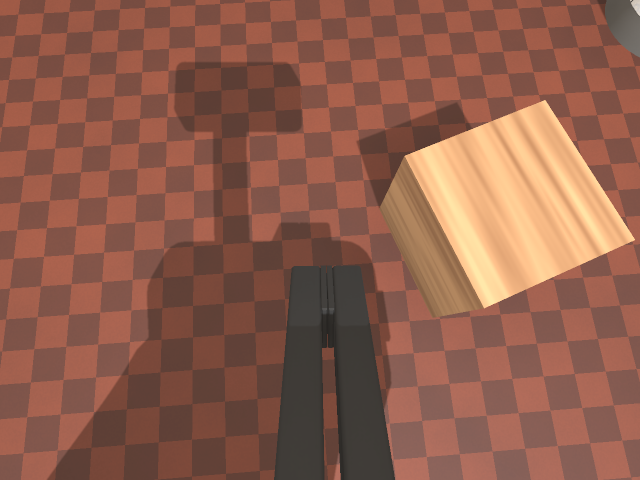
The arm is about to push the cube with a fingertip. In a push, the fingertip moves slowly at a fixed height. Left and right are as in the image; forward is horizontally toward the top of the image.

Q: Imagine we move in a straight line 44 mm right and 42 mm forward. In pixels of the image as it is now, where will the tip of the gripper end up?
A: (448, 168)

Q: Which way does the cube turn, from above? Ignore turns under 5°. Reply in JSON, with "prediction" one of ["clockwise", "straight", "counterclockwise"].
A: {"prediction": "clockwise"}

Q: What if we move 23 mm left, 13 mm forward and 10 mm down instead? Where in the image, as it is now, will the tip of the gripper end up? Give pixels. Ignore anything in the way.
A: (261, 251)

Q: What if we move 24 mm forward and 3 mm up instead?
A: (325, 211)

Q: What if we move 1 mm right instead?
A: (329, 283)

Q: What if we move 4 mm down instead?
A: (325, 285)

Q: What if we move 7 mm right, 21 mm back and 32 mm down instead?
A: (341, 346)

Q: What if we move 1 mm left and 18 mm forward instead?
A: (322, 230)

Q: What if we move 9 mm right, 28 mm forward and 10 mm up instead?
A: (355, 192)
